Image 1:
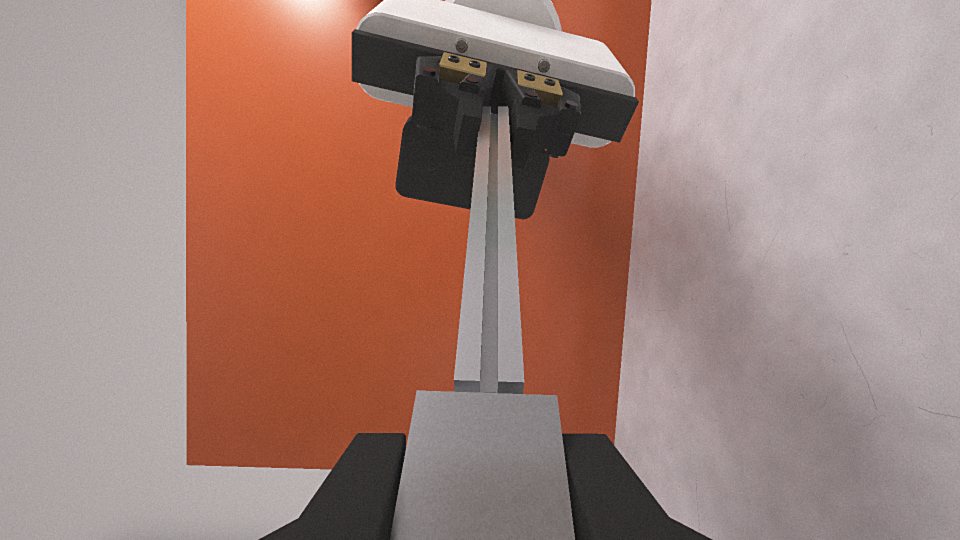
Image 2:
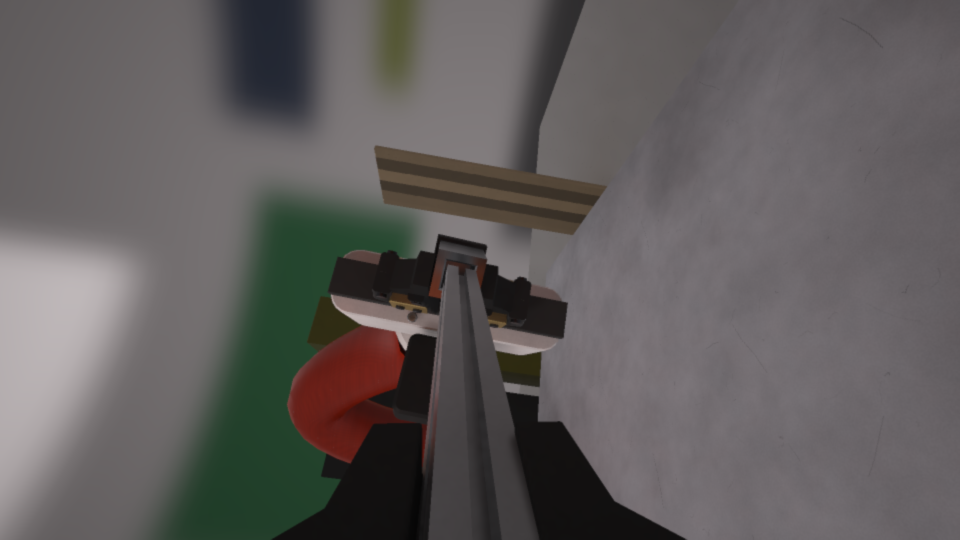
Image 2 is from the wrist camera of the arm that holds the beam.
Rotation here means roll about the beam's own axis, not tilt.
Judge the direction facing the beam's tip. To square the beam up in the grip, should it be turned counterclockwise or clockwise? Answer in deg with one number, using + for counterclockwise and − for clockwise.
-12
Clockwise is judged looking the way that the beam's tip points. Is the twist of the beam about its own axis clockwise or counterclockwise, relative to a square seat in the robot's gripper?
Clockwise
